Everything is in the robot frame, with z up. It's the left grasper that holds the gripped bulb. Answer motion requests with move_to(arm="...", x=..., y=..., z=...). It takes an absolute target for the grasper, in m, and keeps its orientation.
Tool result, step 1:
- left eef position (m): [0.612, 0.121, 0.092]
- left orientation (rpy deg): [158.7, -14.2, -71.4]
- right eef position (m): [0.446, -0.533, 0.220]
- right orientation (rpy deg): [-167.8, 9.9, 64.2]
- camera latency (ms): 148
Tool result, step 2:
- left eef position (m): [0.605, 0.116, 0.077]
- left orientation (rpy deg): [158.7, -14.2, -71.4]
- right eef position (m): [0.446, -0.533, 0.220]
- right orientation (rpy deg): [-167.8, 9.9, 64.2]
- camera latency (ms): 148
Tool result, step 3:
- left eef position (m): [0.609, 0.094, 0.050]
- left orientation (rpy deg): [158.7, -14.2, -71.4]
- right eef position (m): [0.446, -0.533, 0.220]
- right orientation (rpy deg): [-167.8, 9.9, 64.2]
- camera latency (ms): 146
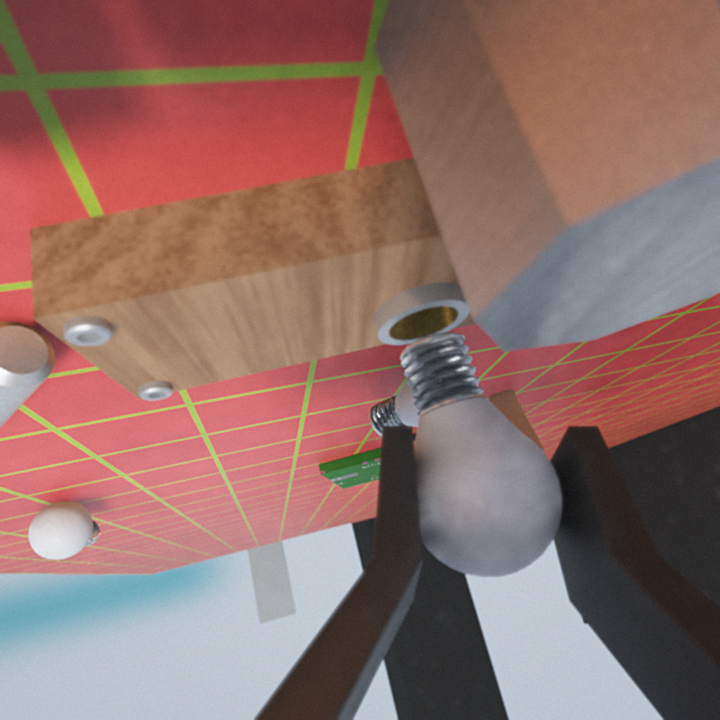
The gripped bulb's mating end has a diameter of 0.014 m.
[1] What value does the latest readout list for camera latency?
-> 146 ms
